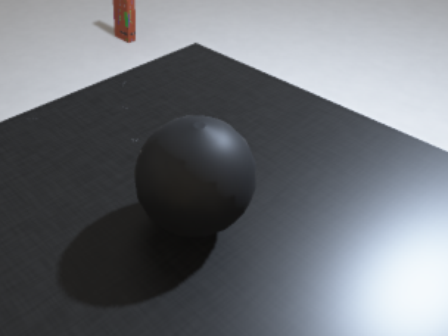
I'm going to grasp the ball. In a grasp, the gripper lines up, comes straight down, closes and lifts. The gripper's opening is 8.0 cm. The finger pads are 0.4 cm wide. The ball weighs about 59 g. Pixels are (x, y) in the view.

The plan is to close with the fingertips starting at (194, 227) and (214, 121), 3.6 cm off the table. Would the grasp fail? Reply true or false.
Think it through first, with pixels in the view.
Way in: clear.
The fingers overlap it by 2.2 cm from their tips.
Width at the pads: 5.4 cm
Once gripped, the pads press on it about 10° from head-on.
Weight: about 59 g
Center of mass: (194, 177), 0.5 cm horizontally from the middle of where it's gripped
The pads can hold that.
Answer: false
